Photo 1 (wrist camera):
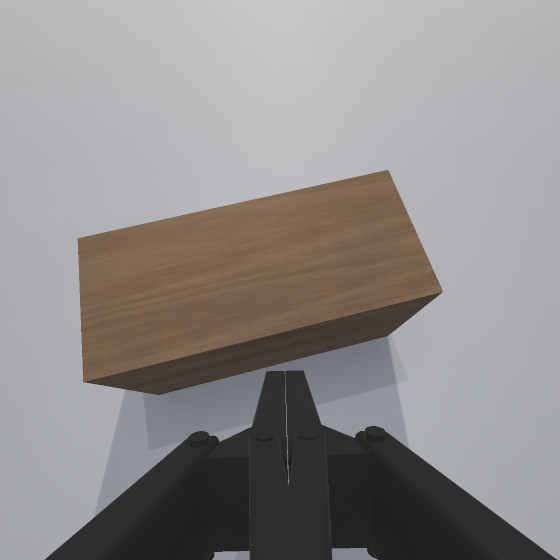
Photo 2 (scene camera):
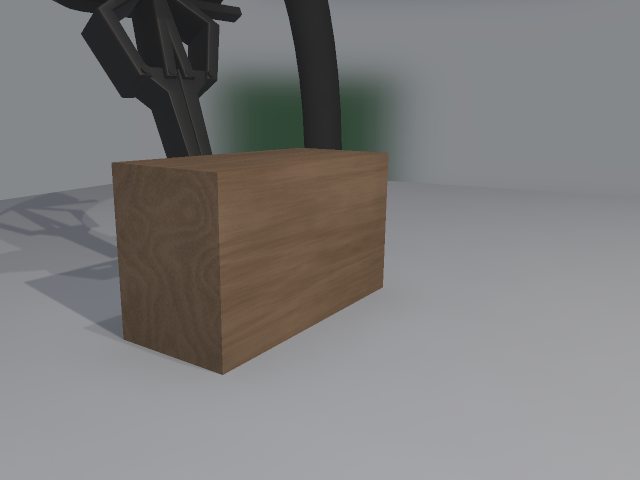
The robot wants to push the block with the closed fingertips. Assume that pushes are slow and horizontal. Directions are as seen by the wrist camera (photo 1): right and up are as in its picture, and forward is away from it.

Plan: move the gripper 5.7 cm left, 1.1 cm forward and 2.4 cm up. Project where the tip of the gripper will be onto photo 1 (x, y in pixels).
[148, 331]

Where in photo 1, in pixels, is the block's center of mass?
[259, 295]

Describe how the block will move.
It slides, and turns clockwise by about 20° (seen from above).

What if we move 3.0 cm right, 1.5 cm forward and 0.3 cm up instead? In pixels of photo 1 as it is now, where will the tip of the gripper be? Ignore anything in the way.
[354, 380]

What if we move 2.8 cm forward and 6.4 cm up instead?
[284, 241]

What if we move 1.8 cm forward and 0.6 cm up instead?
[285, 371]

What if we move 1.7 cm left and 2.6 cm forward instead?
[248, 379]

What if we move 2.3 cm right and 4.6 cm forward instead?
[328, 368]

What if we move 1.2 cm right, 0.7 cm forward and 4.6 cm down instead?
[314, 506]

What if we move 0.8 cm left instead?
[264, 398]
